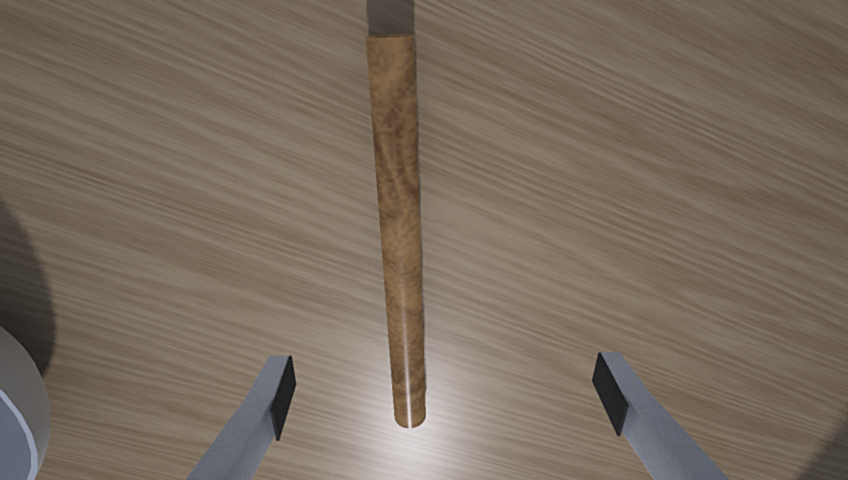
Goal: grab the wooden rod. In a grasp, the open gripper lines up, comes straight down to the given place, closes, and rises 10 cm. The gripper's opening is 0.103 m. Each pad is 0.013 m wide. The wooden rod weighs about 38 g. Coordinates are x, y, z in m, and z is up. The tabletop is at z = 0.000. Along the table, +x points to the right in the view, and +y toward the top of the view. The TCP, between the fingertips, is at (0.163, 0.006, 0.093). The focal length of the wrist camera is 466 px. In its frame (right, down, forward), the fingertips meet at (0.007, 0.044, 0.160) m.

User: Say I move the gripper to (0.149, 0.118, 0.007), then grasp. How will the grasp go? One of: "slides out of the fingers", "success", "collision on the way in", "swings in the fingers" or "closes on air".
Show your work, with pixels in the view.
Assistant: Open fingertips: (272, 1) and (533, 2)
Their height above the table: 0.007 m
Way in: clear.
Between the pads: nothing. They close 0.005 m to the side of it.
Answer: closes on air

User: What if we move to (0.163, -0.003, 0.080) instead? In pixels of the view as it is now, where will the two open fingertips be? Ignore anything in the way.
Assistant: (305, 364) and (578, 362)

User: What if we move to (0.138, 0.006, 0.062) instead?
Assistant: (249, 315) and (506, 313)
